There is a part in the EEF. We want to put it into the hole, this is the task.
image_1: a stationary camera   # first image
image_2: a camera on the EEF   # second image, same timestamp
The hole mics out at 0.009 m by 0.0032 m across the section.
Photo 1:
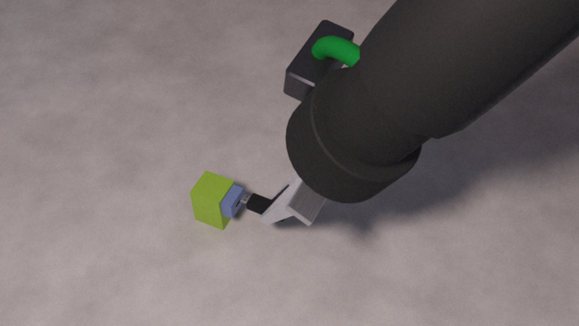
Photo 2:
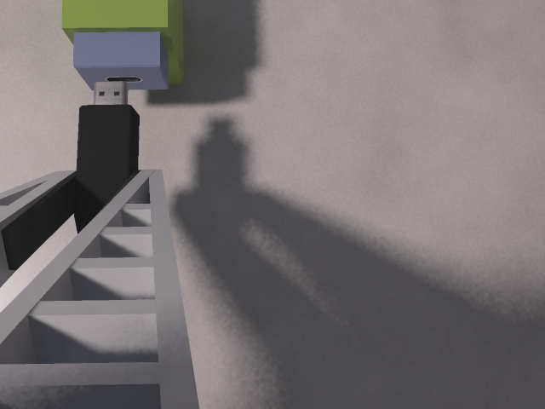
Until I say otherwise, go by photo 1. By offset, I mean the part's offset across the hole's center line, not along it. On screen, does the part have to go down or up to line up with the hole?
Down
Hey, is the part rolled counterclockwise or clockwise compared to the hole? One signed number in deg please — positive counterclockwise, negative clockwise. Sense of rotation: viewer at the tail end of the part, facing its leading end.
4
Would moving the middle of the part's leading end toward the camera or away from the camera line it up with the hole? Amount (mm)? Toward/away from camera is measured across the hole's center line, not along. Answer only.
10 mm away
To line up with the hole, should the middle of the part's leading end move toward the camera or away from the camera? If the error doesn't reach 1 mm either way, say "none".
away
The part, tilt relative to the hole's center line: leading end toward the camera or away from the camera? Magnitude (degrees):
1° away
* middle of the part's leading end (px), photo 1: (242, 197)
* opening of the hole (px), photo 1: (238, 203)
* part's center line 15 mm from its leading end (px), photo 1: (258, 204)
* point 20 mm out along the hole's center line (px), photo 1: (259, 211)
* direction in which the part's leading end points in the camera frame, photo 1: [-0.89, -0.33, 0.32]
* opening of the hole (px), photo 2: (123, 79)
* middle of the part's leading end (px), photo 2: (111, 82)
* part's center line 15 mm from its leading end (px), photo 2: (109, 141)
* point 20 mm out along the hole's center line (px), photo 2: (123, 151)
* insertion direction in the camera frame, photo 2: [-0.04, -0.99, 0.16]
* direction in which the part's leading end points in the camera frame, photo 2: [-0.02, -0.99, 0.17]
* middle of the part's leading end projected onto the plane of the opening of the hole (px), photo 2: (111, 61)
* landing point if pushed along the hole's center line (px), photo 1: (236, 195)
